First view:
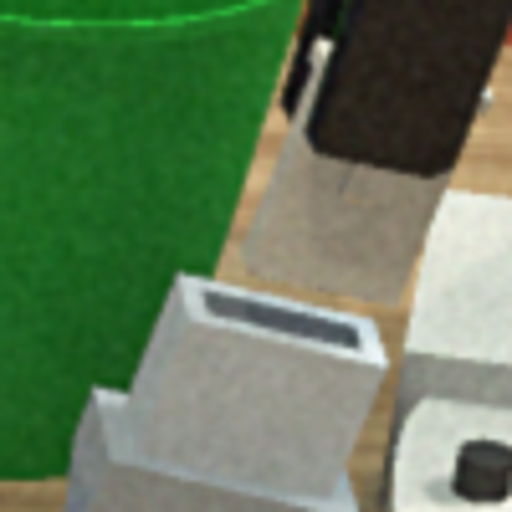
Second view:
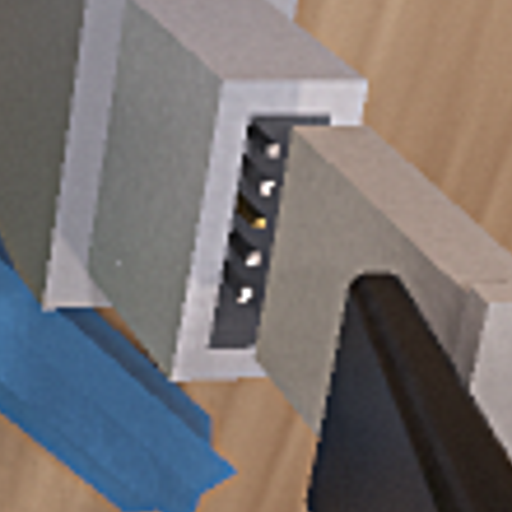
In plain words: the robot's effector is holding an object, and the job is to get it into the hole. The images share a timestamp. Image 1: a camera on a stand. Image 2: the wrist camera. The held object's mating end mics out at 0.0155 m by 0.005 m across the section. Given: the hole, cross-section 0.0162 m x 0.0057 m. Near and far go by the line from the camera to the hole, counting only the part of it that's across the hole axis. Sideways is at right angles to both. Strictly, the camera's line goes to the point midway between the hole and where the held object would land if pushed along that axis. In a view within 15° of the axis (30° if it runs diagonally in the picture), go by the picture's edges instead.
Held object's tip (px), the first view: (317, 281)
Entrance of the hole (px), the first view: (282, 319)
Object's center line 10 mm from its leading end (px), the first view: (353, 194)
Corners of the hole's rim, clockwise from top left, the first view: (201, 288), (355, 325), (363, 351), (208, 314)
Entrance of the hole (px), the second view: (269, 233)
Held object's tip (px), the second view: (307, 241)
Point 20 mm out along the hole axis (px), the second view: (415, 388)
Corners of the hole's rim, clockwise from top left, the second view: (249, 114), (331, 114), (286, 346), (207, 349)
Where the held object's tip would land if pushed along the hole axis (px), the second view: (273, 207)
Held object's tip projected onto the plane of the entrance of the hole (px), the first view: (299, 323)
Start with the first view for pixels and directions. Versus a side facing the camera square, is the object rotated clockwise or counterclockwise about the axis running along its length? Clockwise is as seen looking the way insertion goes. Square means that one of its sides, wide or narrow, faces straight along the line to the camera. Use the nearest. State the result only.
Counterclockwise
